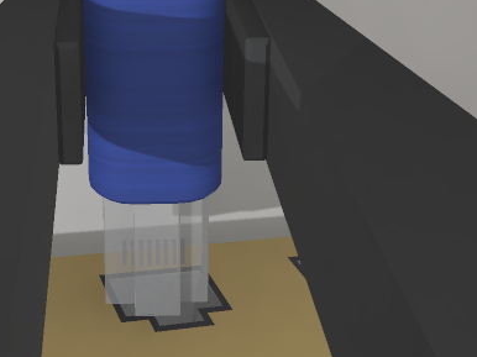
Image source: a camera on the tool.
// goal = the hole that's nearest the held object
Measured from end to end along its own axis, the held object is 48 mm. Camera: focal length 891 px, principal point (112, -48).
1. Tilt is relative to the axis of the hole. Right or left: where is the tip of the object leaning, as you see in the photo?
right
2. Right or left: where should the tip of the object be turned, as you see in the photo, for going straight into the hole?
left
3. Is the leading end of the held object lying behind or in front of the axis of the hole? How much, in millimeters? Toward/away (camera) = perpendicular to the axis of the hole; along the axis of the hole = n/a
in front, 2.1 mm
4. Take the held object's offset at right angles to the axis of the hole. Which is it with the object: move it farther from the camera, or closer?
Move it farther from the camera, 2.1 mm.
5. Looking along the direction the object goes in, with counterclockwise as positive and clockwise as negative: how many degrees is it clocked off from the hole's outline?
-16.8°
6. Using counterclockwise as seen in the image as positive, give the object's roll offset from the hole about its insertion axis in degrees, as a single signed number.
-16.8
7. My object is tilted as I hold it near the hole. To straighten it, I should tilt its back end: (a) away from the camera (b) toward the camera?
a
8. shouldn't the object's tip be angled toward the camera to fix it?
yes
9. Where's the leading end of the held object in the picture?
(155, 285)
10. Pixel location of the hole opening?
(164, 292)
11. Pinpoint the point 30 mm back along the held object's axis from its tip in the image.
(153, 48)
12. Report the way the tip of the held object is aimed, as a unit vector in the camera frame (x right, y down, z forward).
[0.02, 0.96, 0.28]
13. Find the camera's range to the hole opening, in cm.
11.5 cm
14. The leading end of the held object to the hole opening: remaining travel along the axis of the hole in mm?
2.1 mm
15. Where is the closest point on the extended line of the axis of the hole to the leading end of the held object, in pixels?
(166, 277)
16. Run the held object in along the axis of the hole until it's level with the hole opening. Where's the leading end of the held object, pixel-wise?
(153, 301)
